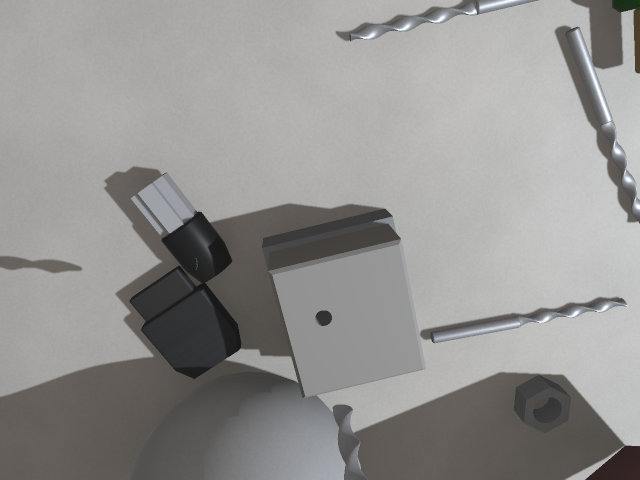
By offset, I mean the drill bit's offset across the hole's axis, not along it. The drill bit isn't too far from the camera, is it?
Yes, it is.
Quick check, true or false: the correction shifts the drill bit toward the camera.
True
